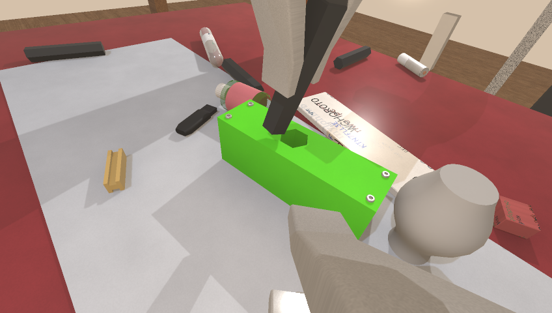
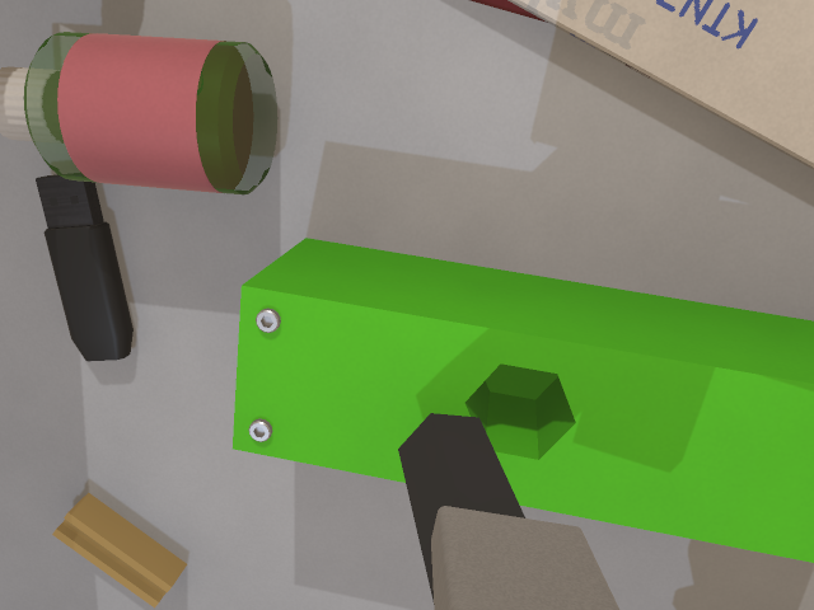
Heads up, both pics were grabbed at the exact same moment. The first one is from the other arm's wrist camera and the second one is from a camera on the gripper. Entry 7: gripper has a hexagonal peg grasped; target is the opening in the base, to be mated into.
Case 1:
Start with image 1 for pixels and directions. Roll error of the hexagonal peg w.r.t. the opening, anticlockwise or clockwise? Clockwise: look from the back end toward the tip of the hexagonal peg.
clockwise

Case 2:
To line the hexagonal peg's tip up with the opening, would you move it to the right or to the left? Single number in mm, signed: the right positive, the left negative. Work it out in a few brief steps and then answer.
Tip at (274, 125), opening at (294, 138)
Gap along the axis ≈ 7.0 mm
Pushed straight in, it lands at (274, 134)
Its miss has a component of 20.4 px to the left
Scale that way ≈ 1.55 px/mm
Offset = 20.4 / 1.55 = 13.2 mm
So: 13.2

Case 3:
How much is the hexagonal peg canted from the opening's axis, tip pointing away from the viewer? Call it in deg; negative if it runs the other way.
11

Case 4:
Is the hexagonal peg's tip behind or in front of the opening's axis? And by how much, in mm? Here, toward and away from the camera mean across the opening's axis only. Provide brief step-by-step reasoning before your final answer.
Image 1: tip at (274, 125), opening at (294, 138)
Image 2: tip at (445, 450), opening at (520, 412)
Let g be the gap along the axis, d the offset away from image 1's camera, and s the offset to the right in image 1
s ≈ -13.2 mm
In image 1 it looks 5.7 mm out along the axis: 0.78 g + 0.63 d + 0.03 s = 5.7
In image 2 it looks 6.7 mm out along the axis: 0.44 g - 0.83 d - 0.34 s = 6.7
Solving: g = 7.0 mm, d = 1.0 mm
So: behind, 1.0 mm

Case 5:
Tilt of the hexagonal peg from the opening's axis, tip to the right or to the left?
left

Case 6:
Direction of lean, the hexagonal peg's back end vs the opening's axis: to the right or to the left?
right

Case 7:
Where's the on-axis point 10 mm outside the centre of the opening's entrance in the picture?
(296, 125)

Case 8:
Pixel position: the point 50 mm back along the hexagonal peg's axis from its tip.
(304, 56)

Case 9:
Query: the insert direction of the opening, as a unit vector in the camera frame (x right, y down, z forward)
[-0.07, 0.72, 0.69]

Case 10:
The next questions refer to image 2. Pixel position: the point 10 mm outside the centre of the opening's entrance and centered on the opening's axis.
(520, 439)

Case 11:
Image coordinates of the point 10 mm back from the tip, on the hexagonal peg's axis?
(457, 485)

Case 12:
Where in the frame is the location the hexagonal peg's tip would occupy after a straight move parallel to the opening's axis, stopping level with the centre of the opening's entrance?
(449, 431)

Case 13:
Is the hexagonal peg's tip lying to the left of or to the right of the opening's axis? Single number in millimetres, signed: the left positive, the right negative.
12.1

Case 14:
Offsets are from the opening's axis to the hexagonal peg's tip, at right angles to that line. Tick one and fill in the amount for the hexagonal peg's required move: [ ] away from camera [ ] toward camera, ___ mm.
Toward camera, 5.3 mm

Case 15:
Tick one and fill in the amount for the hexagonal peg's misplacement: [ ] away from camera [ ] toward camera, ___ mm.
Away from camera, 5.3 mm

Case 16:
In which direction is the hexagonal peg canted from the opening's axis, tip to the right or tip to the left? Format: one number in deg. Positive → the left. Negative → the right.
17

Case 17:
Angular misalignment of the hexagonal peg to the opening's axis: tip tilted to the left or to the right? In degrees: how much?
left, 17°
